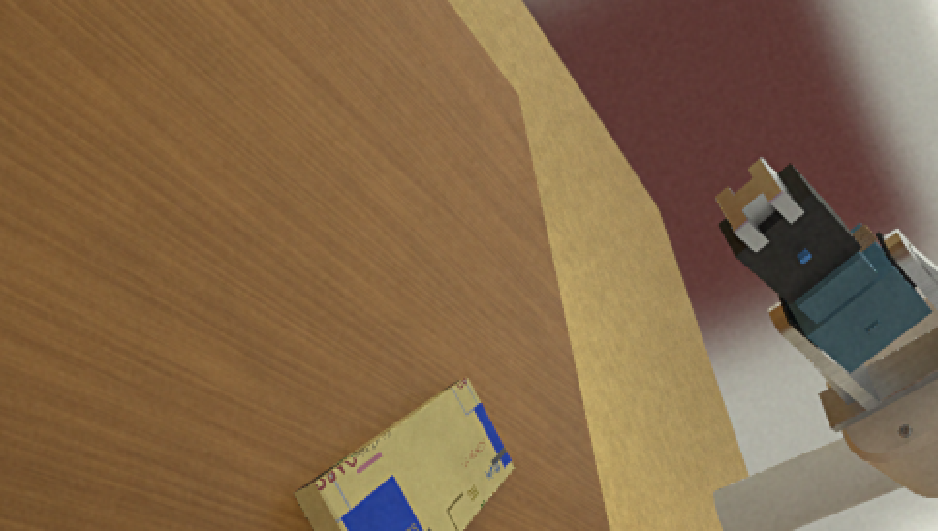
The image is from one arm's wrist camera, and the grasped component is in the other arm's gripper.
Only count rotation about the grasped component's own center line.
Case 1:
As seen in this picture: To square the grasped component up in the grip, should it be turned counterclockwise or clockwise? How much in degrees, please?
9° clockwise
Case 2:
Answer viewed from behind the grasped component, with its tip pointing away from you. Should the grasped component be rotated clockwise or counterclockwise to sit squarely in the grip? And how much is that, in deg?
9° counterclockwise
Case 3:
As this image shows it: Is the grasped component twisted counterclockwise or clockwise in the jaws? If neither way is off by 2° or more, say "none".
counterclockwise
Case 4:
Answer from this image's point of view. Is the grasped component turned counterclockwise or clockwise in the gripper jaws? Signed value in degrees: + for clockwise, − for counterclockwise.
-9
